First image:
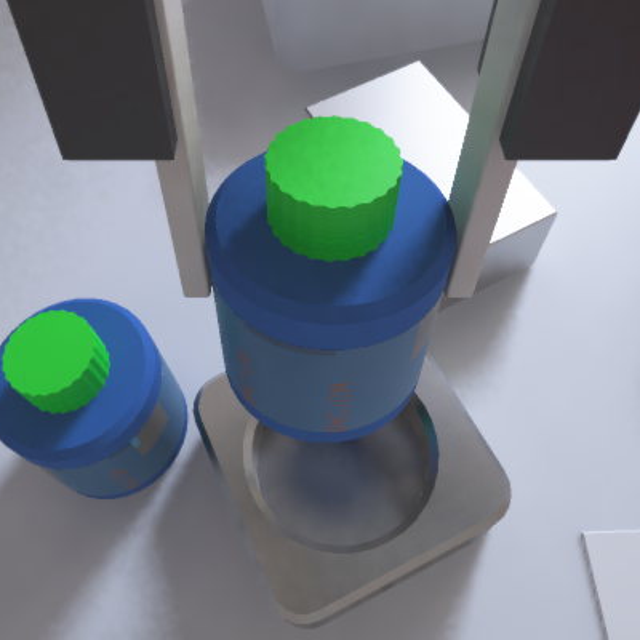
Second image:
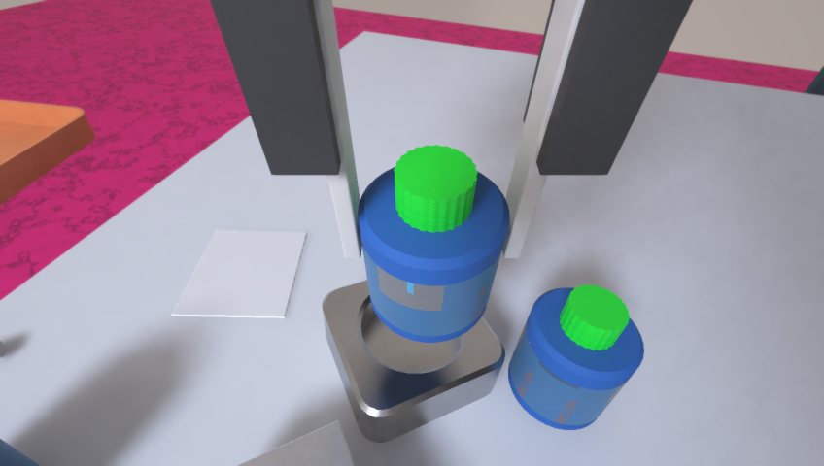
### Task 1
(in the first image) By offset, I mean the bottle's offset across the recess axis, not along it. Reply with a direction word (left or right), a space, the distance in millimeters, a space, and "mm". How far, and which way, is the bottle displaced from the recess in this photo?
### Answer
left 3 mm

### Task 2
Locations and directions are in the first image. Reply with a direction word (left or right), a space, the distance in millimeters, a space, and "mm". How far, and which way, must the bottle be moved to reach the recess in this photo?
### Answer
right 3 mm

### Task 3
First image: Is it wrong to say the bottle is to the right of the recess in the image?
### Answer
Yes

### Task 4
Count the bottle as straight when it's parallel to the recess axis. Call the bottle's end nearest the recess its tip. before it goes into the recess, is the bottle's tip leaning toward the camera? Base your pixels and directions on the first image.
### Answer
yes

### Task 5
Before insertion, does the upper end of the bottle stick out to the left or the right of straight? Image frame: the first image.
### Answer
right

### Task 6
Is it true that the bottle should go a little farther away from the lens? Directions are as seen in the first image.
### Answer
No

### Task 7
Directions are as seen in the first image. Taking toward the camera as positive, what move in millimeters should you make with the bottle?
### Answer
11 mm

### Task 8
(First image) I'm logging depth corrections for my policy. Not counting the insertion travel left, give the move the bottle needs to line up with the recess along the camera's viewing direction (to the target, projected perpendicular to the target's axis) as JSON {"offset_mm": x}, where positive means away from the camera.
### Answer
{"offset_mm": -11}
